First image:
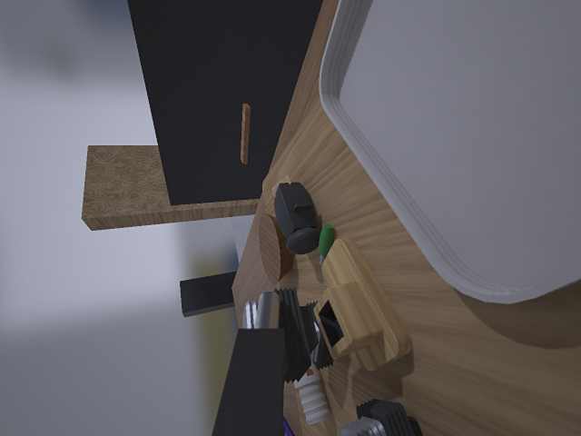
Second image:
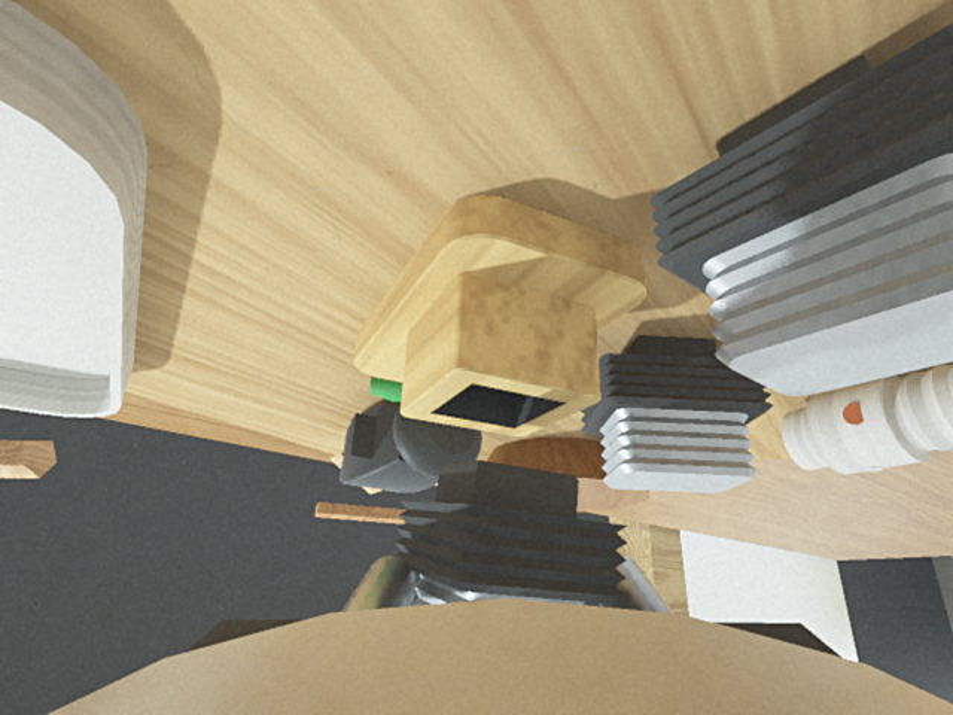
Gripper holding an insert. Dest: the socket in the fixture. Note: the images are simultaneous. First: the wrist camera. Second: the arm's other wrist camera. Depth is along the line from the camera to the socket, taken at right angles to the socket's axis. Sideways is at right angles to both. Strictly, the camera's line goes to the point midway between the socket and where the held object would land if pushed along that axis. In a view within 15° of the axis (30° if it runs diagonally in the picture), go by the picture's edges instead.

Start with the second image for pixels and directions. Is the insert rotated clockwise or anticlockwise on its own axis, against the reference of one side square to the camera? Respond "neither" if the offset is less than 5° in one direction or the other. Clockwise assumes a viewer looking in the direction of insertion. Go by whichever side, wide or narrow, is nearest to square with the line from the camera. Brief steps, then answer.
Across its tip, its midline runs from (459, 462) to (549, 476)
Square to the camera, that would run from (456, 464) to (556, 475)
So it's rolled about 24° clockwise
So: clockwise
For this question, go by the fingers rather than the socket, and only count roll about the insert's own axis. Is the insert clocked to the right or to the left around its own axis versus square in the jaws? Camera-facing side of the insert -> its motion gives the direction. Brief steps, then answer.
Across its tip, its midline runs from (459, 462) to (549, 476)
Square in the fingers, that would run from (456, 464) to (556, 475)
So it's rolled about 25° to the right
So: right
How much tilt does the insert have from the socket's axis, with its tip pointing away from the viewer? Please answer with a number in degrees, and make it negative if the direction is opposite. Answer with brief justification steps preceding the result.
If it were straight, the insert would be seen about 77° from end-on
It's seen about 85° from end-on
Its tail end leans 85 - 77 = 8° away from the viewer, so its tip points toward the viewer
So: -8
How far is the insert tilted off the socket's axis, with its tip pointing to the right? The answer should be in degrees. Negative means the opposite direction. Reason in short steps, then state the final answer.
Tip at (506, 469)
20 mm back along its center line: (495, 577)
If it were straight, that would be at (504, 578)
The difference has a component of 9.4 px to the left
At about 5.38 px/mm, that's 9.4 / 5.38 = 1.7 mm
Its tail end leans asin(1.7 / 20) = 5° that way, so its tip points to the right
So: 5
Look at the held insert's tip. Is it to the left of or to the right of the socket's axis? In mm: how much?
2.3 mm right
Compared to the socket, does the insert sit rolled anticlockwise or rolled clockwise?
anticlockwise
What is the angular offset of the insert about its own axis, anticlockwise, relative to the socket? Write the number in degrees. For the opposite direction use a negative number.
4
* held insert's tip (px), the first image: (309, 331)
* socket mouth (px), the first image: (330, 323)
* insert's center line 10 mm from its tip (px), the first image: (292, 333)
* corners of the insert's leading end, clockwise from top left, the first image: (310, 306), (319, 342), (309, 356), (302, 322)
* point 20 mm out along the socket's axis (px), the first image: (298, 332)
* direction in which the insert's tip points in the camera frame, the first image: [0.96, 0.02, 0.27]
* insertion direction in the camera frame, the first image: [0.93, -0.10, 0.36]
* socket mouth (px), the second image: (495, 408)
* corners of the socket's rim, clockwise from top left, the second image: (429, 413), (472, 382), (567, 402), (514, 428)
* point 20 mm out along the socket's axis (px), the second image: (493, 507)
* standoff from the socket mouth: 12.5 mm
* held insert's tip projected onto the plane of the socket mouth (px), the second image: (506, 410)
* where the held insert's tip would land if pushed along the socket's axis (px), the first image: (328, 325)
